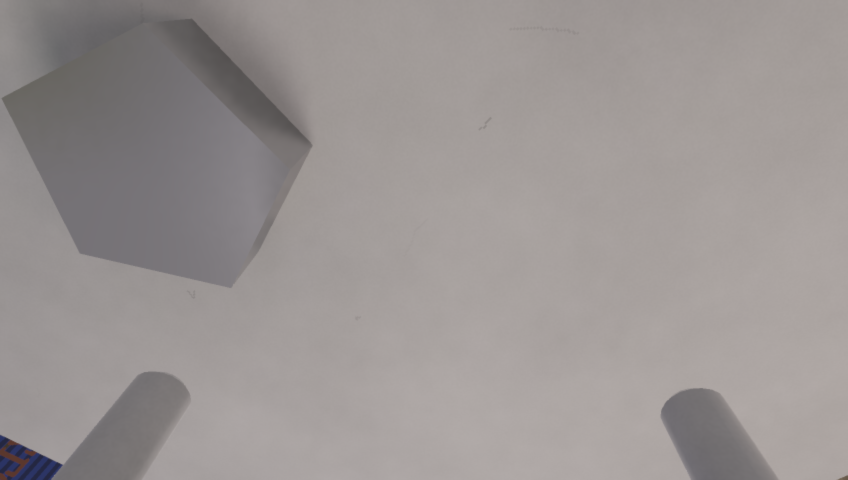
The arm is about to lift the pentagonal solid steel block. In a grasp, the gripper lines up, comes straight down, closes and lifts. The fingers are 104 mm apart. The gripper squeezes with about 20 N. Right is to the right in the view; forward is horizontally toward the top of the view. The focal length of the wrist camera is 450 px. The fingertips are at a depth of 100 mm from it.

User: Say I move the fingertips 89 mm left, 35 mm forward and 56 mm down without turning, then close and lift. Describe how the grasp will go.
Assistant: It's held firmly, and lifts cleanly.

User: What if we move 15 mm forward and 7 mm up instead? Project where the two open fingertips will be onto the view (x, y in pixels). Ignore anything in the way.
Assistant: (157, 361) and (693, 376)

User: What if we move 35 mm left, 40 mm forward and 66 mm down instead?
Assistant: (159, 134) and (488, 134)

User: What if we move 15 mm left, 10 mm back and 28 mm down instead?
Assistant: (199, 337) and (554, 347)

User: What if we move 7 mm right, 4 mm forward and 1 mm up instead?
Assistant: (217, 382) and (699, 397)

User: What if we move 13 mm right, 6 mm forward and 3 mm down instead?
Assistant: (246, 361) and (721, 375)

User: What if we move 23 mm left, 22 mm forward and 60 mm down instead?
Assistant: (200, 194) and (522, 196)

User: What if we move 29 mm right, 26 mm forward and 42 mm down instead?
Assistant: (346, 211) and (729, 215)
